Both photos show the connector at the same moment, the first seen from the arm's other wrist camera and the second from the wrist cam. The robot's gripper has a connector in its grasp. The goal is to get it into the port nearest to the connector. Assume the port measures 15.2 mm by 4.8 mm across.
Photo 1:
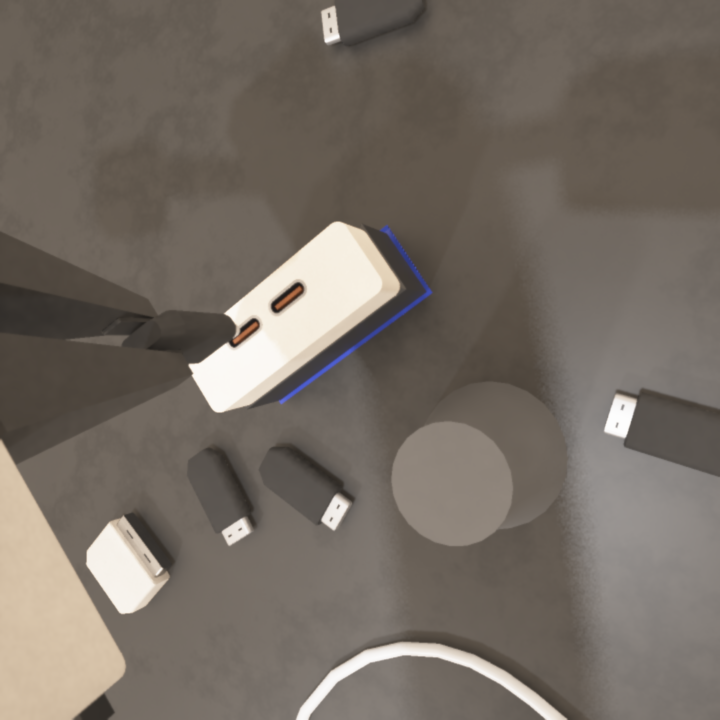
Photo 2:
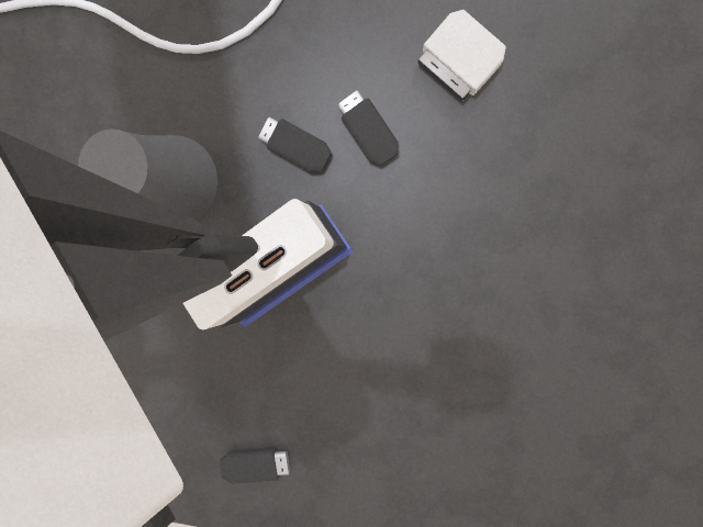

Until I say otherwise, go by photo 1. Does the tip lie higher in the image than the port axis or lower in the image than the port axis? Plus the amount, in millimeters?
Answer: Lower, 1.6 mm

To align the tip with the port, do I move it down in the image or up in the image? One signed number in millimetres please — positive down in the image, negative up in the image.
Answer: -1.6

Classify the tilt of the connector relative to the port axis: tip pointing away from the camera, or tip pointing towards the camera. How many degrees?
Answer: Away, 6 deg

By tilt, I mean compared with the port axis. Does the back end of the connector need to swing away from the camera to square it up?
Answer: Yes

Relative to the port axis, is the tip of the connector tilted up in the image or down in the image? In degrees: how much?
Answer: Down, 2 deg

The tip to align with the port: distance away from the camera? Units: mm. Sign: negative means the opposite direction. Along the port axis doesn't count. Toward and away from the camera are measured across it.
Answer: 4.3

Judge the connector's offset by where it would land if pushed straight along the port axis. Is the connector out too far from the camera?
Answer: No

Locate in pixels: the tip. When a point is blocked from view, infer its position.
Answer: (221,339)

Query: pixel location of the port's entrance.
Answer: (244,332)

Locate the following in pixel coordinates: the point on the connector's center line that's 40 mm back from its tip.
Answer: (150,339)

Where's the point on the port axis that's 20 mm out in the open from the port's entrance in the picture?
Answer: (212,334)

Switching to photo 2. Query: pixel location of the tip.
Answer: (247,254)

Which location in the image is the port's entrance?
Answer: (272,257)

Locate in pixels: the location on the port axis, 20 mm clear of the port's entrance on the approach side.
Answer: (257,257)

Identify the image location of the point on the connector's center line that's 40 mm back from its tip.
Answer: (195,255)

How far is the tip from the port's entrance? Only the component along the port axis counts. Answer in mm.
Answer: 21.2 mm

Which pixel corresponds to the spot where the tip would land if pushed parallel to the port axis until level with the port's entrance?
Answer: (264,254)

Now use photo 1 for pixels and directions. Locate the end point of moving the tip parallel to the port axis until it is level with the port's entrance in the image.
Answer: (254,336)

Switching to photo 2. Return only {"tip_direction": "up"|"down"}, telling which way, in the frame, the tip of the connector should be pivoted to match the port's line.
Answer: {"tip_direction": "down"}
